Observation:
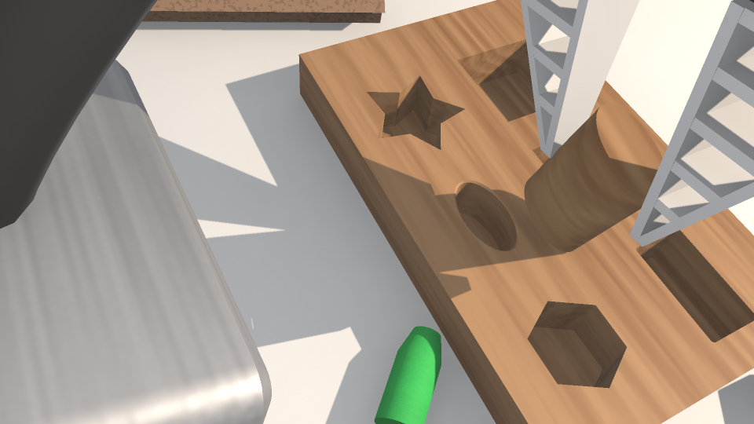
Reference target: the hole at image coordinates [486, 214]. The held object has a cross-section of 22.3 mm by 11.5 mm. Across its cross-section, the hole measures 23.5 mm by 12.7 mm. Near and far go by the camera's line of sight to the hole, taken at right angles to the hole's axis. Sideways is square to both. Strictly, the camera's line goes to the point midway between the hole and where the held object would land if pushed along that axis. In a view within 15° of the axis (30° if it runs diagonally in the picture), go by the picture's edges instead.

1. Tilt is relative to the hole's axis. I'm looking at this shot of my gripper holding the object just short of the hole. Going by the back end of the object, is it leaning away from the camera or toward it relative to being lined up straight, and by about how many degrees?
Toward the camera, 11°

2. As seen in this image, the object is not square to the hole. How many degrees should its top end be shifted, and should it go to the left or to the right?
10 degrees, to the left

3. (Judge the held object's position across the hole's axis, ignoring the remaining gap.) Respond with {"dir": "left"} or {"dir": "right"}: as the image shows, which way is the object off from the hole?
{"dir": "right"}

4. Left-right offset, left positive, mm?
-15.2 mm
